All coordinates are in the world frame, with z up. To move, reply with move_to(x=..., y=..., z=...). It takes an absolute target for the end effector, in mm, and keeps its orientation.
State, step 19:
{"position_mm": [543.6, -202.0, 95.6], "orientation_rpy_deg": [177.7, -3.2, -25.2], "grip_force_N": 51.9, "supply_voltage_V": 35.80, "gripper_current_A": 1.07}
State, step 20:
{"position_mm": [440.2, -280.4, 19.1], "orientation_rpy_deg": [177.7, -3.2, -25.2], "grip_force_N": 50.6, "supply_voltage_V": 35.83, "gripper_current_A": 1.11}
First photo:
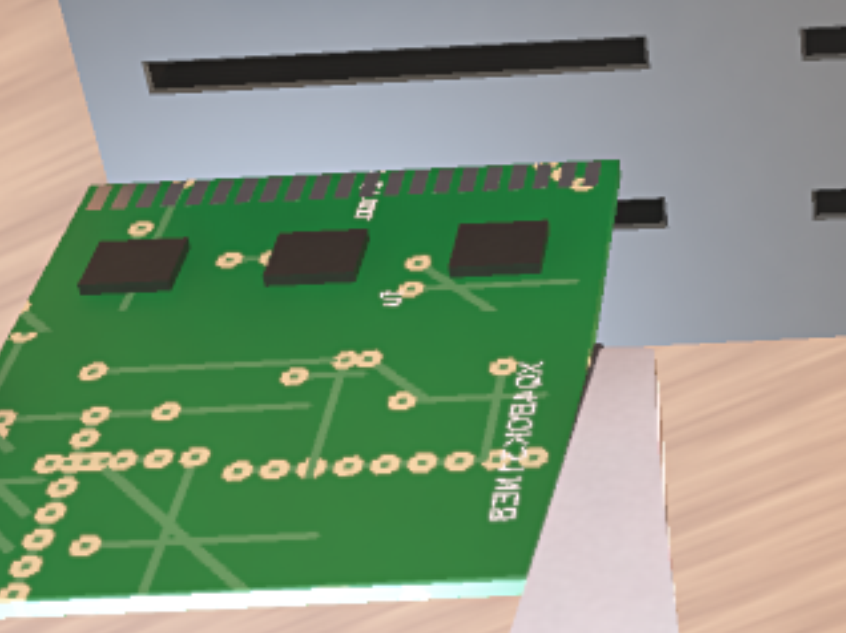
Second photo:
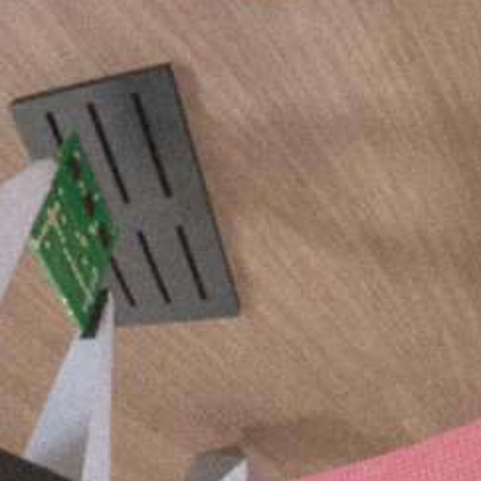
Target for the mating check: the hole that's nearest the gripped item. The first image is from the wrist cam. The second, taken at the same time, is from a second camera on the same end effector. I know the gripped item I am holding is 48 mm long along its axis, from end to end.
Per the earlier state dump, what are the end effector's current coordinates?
[440.2, -280.4, 19.1]

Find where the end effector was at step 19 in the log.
[543.6, -202.0, 95.6]

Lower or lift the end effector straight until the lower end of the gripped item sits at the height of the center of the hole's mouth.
move_to(x=440.2, y=-280.4, z=0.5)

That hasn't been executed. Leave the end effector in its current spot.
move_to(x=440.2, y=-280.4, z=19.1)
